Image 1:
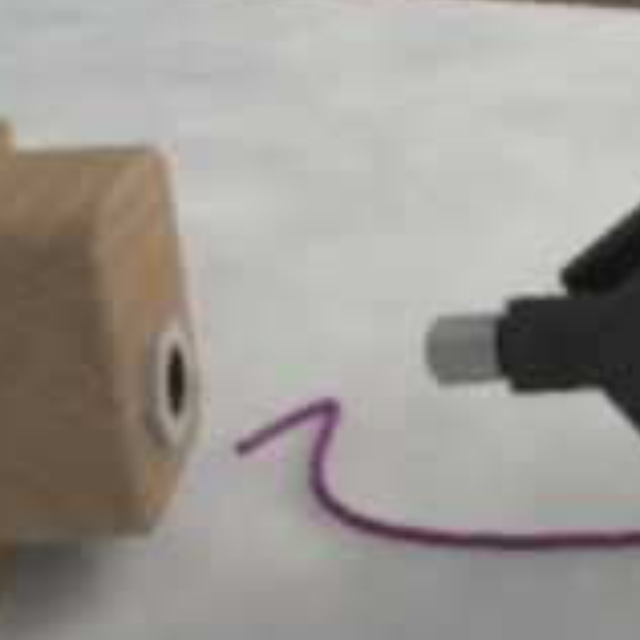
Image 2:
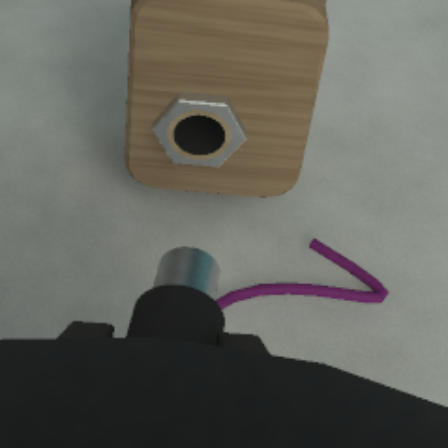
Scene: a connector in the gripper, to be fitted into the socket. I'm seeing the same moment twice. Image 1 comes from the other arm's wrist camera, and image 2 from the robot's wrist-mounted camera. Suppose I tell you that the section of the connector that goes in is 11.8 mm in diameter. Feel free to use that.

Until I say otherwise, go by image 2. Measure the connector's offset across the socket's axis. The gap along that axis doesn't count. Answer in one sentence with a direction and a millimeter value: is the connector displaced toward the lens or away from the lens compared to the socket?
It is displaced 3.4 mm toward the lens.
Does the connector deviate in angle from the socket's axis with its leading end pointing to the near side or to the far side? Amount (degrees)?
far side, 4.3°
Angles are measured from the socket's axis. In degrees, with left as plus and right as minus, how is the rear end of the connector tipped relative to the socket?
+5.6°
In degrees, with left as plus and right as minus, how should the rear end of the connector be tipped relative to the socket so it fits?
-5.6°
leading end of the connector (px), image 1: x=429, y=351
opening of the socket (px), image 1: x=176, y=381
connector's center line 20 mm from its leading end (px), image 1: x=546, y=343
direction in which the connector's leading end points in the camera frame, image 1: [-0.99, 0.08, 0.10]
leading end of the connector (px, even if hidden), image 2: x=190, y=263
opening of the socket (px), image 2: x=199, y=135
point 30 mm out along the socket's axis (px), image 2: x=192, y=226
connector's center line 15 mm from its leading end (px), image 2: x=178, y=322
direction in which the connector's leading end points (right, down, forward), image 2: [0.10, -0.53, 0.84]
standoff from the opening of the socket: 43.1 mm
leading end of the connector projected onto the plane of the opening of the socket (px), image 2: x=200, y=124
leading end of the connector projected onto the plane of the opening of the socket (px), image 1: x=173, y=363
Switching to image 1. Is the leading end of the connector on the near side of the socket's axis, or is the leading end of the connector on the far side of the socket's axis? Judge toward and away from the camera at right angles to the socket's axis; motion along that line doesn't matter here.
near side
